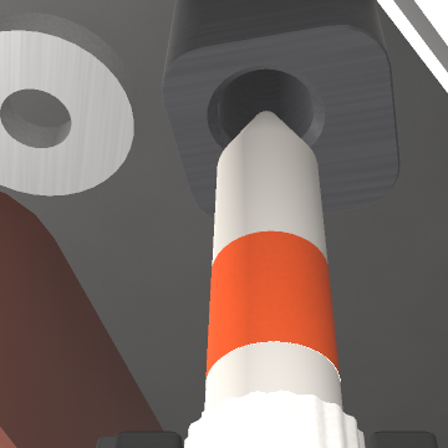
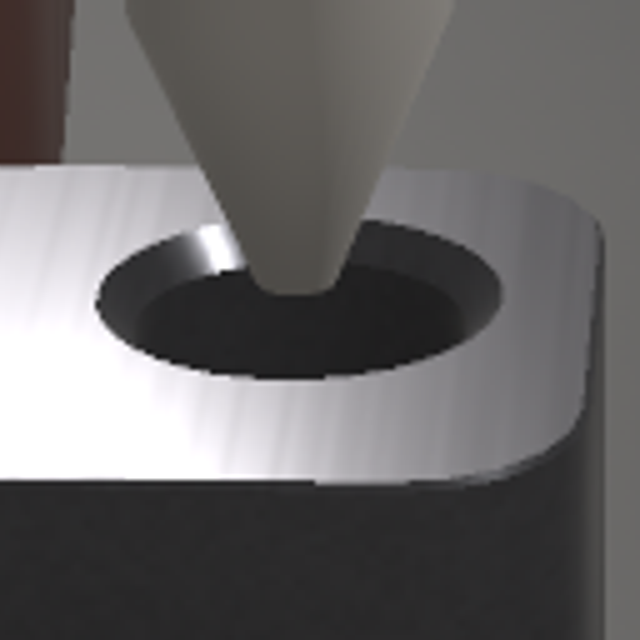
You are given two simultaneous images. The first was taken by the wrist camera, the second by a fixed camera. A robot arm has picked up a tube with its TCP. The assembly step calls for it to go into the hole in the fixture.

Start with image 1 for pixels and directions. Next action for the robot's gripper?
It's lined up and straight, so guide it straight in.
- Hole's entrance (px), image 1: (266, 117)
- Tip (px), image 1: (266, 120)
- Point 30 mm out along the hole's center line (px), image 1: (267, 215)
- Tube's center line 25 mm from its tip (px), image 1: (268, 201)
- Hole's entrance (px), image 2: (299, 295)
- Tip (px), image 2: (296, 279)
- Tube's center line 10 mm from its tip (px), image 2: (292, 114)
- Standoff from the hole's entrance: 1.0 mm
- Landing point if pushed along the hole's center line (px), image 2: (296, 295)
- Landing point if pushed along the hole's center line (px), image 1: (266, 118)
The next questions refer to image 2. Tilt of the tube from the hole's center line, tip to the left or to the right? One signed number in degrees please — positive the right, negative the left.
0.2
